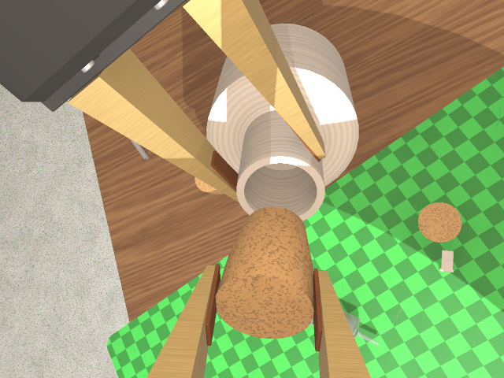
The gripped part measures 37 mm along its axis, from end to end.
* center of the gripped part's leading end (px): (275, 229)
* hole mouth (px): (280, 192)
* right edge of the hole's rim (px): (316, 194)
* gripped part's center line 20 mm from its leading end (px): (269, 268)
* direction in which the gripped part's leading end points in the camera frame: [0.14, -0.61, 0.78]
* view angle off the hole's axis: 39 deg
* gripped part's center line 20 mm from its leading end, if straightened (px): (273, 269)
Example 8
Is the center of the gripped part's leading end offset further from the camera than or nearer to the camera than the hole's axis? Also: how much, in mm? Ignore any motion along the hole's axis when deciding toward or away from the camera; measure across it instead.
1.9 mm further
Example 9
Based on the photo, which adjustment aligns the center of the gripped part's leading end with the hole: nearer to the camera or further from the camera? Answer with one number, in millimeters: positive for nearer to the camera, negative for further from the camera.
1.9
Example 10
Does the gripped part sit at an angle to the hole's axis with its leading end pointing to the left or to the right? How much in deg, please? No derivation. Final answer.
4 deg right
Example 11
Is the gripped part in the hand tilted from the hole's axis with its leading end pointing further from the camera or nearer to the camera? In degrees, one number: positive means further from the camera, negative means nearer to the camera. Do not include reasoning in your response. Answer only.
0
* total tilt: 4 deg
